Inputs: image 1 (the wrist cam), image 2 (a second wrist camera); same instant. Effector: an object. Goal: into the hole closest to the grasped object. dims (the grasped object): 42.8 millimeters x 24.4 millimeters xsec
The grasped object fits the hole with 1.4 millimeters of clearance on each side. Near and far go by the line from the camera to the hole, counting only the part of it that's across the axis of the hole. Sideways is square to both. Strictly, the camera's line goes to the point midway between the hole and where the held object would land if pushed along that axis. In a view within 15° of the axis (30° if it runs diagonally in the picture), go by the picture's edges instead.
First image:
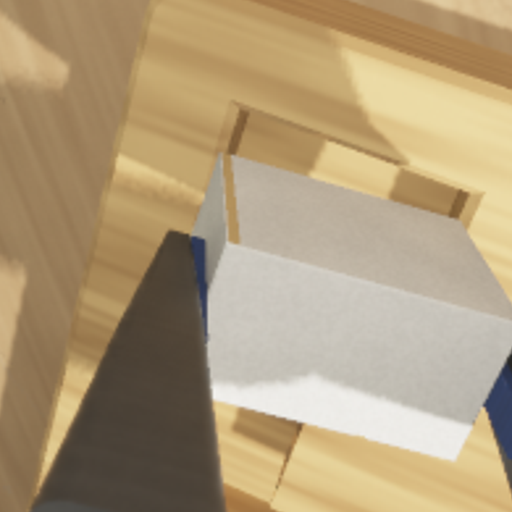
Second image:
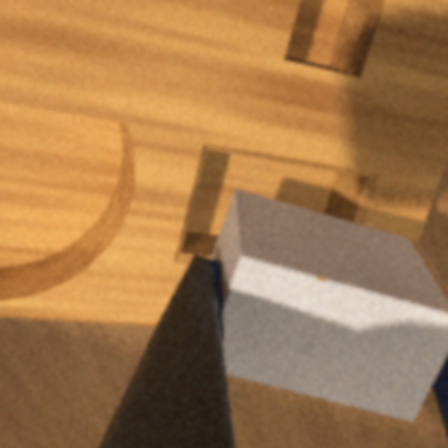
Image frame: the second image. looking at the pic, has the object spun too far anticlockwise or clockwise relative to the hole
clockwise
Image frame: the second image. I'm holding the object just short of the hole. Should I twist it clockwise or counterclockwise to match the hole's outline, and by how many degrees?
Counterclockwise, 2 degrees.
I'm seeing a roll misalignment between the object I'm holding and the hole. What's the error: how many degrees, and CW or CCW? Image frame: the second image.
2° CW
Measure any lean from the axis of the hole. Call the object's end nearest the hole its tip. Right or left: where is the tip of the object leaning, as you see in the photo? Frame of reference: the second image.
right
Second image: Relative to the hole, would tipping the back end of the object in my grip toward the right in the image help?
Yes
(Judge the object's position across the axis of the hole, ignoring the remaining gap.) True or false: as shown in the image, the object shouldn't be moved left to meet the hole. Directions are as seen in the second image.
True
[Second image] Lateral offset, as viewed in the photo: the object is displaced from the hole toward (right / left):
Left
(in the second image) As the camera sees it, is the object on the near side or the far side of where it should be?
the far side
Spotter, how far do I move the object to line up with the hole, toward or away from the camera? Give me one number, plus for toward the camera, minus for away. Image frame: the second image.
+1.6 mm
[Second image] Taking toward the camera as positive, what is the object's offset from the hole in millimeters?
-1.6 mm
